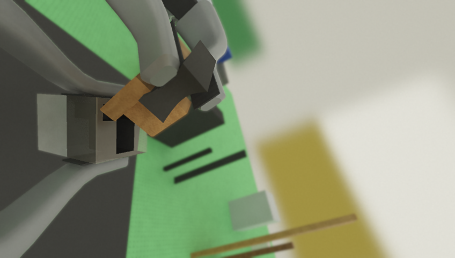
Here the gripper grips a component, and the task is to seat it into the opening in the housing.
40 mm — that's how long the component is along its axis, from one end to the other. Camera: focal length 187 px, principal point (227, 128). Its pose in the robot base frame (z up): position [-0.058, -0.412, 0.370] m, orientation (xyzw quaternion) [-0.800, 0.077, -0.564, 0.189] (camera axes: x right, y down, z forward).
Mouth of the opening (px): (125, 129)
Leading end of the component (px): (136, 115)
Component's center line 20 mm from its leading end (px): (166, 91)
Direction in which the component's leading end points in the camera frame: [-0.80, 0.46, 0.38]
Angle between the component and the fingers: 90°
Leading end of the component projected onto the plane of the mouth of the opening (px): (118, 113)

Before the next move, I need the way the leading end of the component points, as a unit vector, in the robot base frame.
[0.11, -0.07, -0.99]

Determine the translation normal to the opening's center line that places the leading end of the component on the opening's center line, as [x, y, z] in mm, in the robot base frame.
[5.4, -6.2, -3.4]

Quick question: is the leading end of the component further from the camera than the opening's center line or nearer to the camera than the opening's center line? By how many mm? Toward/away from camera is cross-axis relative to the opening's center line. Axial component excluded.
5.2 mm nearer

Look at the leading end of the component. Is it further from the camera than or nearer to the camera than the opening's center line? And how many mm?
5.2 mm nearer

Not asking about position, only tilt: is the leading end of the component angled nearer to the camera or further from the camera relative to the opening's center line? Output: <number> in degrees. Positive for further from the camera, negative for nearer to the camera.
7

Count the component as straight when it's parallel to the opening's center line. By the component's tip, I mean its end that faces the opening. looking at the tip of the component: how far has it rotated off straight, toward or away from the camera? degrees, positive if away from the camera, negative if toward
+7°

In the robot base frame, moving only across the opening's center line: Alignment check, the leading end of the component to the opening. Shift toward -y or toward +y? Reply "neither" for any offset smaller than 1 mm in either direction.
-y

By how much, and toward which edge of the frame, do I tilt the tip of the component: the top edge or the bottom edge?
33° toward the top edge

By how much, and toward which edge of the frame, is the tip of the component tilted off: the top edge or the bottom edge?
33° toward the bottom edge

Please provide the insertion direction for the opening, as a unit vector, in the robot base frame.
[0.00, 0.48, -0.88]

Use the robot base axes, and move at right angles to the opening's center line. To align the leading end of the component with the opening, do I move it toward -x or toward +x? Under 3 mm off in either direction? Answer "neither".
+x

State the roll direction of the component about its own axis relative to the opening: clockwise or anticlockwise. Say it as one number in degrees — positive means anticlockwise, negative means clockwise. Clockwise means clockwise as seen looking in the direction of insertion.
38
